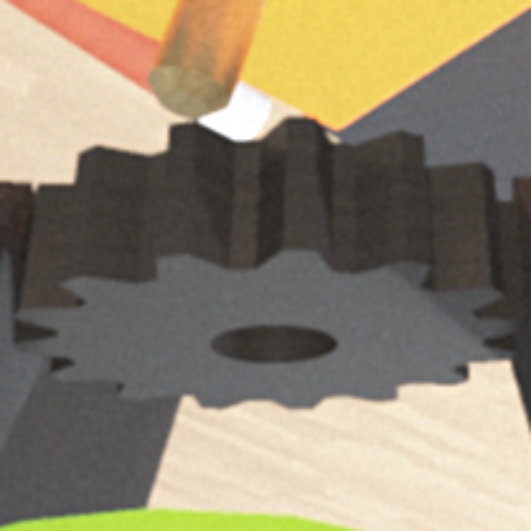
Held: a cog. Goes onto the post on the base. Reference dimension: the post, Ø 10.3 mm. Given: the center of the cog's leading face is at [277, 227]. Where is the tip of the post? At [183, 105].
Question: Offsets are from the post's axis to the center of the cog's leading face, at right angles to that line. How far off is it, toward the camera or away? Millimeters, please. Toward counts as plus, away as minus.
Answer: +4.7 mm

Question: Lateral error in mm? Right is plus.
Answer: 14.3 mm

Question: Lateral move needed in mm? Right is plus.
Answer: -14.3 mm

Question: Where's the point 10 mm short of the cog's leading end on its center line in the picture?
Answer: [275, 319]

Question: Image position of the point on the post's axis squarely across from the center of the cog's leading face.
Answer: [146, 202]

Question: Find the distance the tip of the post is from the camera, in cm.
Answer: 13.7 cm

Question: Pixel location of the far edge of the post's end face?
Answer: [180, 116]

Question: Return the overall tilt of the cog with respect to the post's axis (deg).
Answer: 14.5°
